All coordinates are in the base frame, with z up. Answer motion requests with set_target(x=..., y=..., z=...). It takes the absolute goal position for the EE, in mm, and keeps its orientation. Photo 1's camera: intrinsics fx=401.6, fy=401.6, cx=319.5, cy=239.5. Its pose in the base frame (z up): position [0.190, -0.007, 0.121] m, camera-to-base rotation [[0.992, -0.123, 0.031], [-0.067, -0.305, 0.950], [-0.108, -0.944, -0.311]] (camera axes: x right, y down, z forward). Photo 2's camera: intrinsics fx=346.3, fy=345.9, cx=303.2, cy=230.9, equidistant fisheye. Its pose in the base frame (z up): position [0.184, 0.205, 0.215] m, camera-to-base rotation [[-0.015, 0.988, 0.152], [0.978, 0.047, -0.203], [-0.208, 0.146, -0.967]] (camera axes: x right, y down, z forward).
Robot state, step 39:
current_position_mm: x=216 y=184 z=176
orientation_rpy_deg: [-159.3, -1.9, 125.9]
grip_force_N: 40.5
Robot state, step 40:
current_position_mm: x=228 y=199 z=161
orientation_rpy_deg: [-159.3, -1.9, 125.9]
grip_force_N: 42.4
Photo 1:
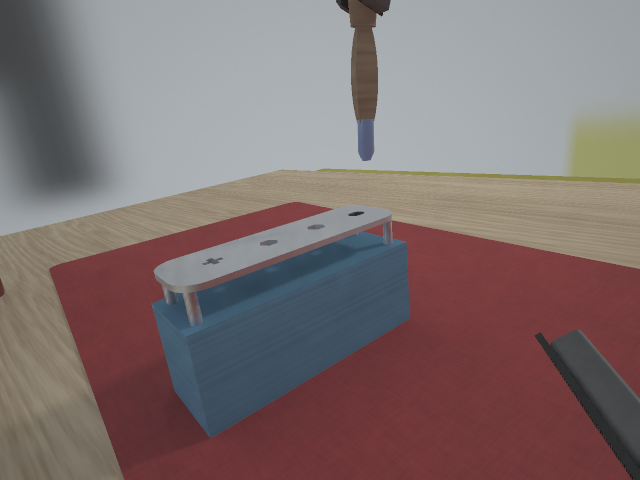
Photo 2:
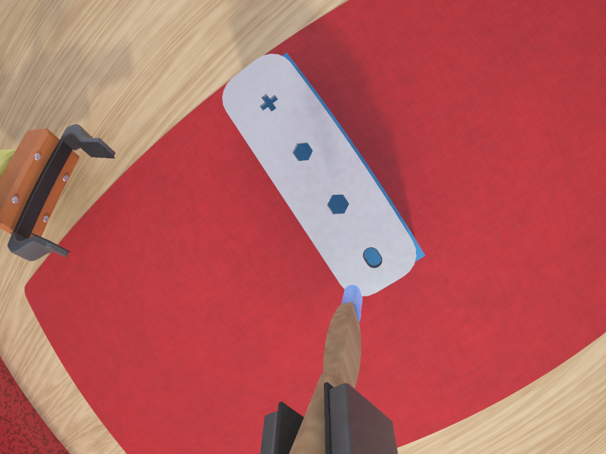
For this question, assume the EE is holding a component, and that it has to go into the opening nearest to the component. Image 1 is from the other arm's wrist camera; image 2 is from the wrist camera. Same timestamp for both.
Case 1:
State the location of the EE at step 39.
x=216 y=184 z=176

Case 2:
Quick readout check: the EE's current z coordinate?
161 mm

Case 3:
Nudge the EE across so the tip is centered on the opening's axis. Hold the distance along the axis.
set_target(x=221, y=205, z=161)
